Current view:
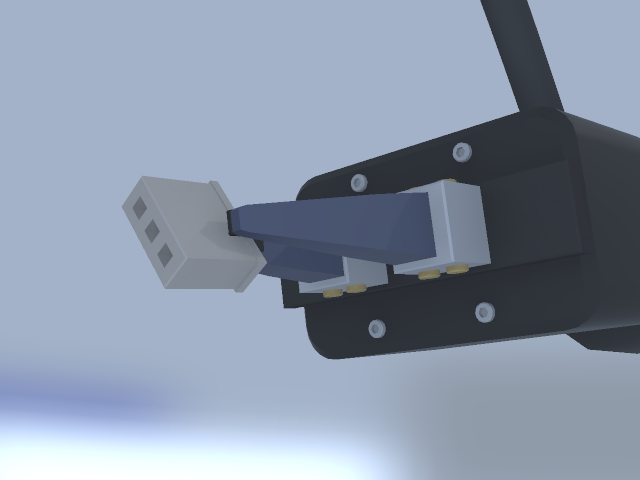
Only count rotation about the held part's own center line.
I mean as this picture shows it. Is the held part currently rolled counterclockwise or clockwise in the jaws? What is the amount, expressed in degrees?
31.8 degrees counterclockwise
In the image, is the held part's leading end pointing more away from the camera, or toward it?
Toward
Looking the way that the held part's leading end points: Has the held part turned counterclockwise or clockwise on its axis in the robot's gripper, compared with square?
Clockwise
